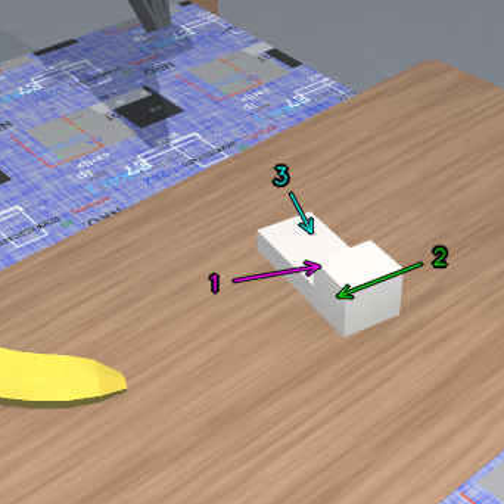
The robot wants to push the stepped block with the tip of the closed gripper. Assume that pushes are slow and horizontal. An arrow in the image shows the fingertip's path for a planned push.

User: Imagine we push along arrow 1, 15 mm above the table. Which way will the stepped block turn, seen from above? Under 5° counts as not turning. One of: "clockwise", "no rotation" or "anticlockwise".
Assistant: clockwise
